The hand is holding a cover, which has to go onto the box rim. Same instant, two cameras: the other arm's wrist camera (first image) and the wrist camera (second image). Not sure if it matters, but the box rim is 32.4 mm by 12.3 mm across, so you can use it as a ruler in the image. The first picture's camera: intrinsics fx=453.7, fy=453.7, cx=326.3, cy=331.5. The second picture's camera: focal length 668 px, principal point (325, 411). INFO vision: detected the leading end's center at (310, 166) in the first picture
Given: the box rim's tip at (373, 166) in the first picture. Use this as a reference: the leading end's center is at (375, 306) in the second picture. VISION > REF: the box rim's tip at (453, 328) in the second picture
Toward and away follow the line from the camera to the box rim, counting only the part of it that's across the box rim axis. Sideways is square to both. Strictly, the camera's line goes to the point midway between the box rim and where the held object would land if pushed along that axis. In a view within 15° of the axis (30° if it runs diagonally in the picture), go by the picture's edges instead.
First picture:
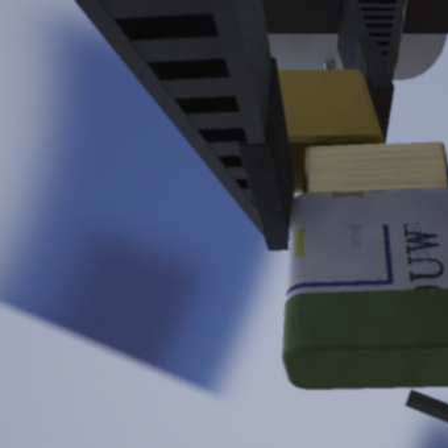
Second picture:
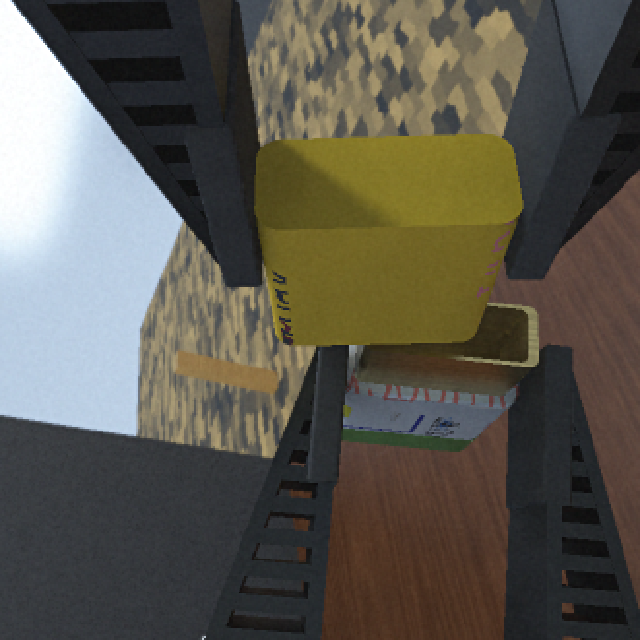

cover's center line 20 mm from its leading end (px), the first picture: (304, 122)
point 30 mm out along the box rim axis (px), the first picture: (367, 90)
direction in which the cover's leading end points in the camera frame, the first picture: [0.11, 0.81, -0.58]
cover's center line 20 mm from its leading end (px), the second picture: (381, 236)
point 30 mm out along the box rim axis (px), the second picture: (508, 239)
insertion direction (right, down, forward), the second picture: [-0.08, 0.30, 0.95]
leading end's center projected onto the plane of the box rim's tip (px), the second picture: (373, 312)
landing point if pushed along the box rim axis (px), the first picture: (310, 173)
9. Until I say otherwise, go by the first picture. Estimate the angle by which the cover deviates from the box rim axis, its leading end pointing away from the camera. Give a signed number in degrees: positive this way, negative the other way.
-5
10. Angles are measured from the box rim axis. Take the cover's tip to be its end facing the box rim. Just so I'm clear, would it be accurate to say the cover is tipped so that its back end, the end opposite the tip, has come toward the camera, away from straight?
No
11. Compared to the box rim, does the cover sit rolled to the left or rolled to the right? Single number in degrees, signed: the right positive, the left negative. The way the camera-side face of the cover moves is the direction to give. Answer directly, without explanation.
+5
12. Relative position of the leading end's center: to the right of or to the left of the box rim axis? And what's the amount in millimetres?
15.0 mm left
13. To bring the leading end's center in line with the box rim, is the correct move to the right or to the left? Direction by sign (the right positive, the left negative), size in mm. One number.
+15.0
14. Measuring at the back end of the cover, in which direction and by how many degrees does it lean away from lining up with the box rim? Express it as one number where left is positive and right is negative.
+6°
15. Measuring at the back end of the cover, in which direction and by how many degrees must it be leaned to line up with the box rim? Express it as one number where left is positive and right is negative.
-6°
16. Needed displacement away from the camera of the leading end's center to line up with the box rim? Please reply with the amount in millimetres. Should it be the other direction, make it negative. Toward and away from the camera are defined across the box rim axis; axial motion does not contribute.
-1.3
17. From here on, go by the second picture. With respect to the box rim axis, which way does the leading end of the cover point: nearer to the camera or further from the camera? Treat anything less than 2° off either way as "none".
nearer
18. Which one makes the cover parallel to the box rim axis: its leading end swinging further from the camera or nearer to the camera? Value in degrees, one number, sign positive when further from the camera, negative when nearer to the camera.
+3
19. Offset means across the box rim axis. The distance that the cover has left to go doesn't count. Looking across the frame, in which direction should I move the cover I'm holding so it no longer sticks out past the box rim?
To the right.
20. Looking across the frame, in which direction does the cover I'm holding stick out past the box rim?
To the left.
